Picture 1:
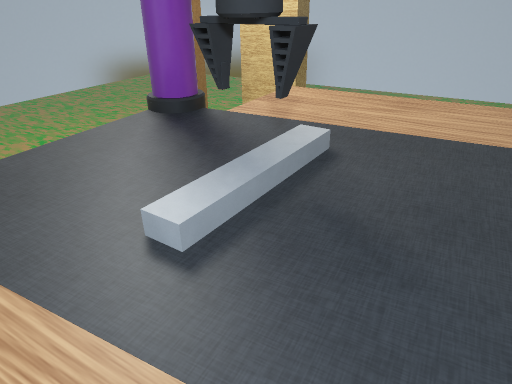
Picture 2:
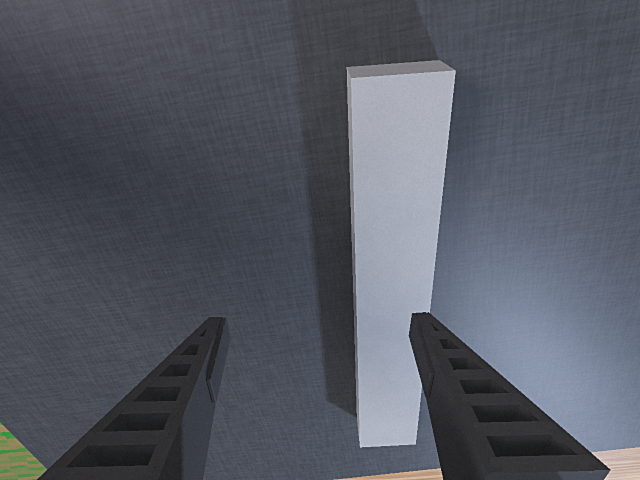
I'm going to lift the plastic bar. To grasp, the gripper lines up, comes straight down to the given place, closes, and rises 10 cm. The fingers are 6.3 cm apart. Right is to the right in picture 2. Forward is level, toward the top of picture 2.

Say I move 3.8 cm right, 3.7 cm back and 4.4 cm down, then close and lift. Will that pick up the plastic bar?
No.

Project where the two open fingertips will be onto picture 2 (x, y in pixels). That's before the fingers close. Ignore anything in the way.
(331, 316) and (459, 314)

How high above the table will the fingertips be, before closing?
2.4 cm

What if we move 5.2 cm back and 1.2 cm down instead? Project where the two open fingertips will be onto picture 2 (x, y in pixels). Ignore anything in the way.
(247, 394) and (390, 390)

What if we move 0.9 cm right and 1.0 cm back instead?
(256, 348) and (430, 344)

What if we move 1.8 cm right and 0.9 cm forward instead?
(278, 308) and (465, 304)

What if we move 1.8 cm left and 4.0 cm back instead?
(195, 401) and (353, 397)

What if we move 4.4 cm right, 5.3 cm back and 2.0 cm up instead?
(353, 466) and (520, 462)

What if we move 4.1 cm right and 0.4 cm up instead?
(347, 334) and (531, 330)
